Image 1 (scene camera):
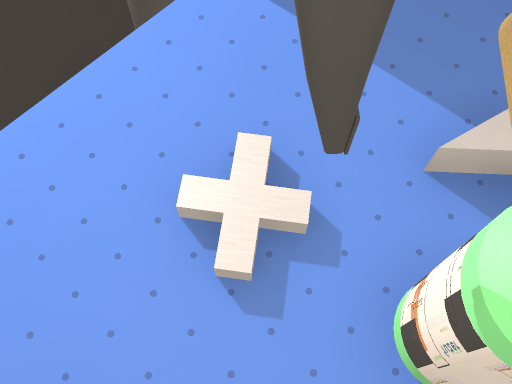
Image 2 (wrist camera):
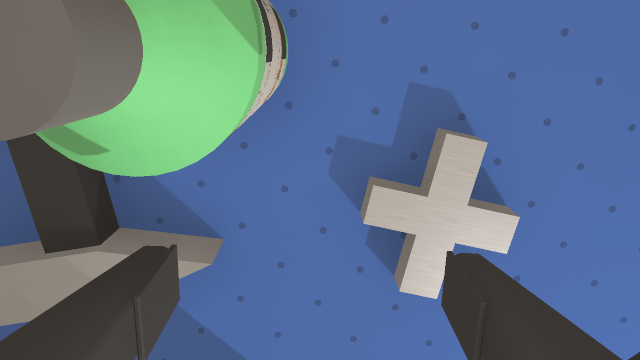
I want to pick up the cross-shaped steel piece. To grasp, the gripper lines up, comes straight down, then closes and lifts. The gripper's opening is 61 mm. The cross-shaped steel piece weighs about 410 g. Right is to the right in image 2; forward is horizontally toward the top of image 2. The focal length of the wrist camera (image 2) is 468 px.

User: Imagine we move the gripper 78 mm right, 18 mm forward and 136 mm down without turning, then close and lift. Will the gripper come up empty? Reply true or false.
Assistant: true

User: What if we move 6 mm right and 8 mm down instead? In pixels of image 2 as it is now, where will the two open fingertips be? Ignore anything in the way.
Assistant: (210, 257) and (457, 263)

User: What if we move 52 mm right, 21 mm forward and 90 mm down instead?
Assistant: (367, 122) and (517, 126)

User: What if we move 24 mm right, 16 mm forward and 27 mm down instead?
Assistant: (289, 174) and (508, 179)

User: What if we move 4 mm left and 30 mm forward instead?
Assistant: (150, 142) and (436, 150)
